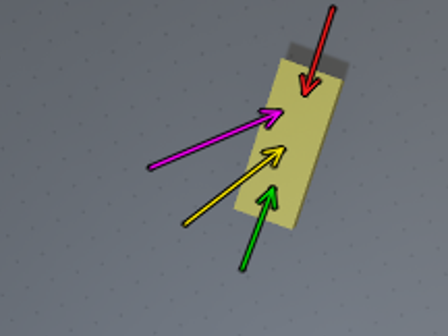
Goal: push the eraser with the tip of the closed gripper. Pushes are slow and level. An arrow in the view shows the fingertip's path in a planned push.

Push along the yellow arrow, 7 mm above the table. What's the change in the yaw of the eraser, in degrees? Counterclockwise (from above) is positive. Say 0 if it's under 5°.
26
